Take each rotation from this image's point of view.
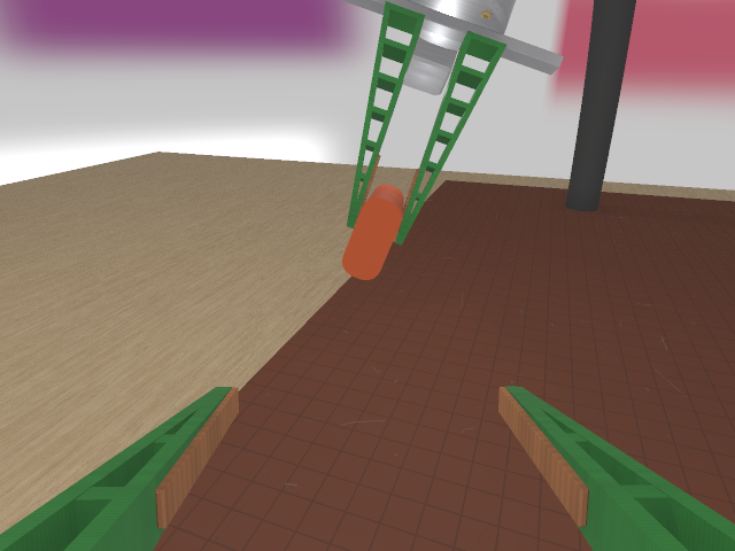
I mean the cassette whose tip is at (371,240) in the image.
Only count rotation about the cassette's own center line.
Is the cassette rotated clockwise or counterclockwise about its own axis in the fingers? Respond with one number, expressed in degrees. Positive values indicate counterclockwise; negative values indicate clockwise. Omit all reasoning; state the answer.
-3.4

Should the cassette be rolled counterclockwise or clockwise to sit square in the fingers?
Counterclockwise
